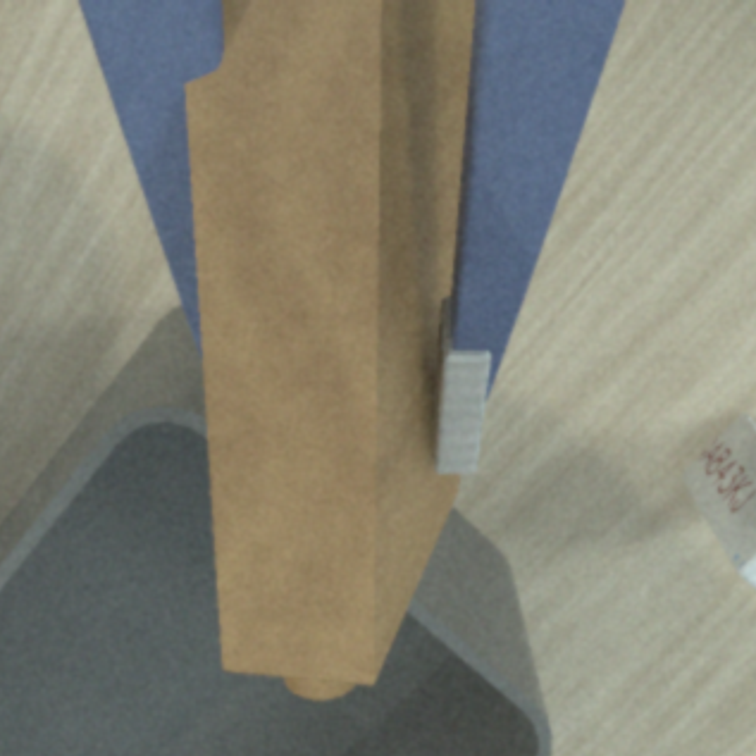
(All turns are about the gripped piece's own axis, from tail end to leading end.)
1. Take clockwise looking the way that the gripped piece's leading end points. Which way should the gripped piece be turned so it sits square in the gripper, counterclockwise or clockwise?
counterclockwise

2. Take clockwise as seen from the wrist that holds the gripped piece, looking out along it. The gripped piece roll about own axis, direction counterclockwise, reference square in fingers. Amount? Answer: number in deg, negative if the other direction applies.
-12
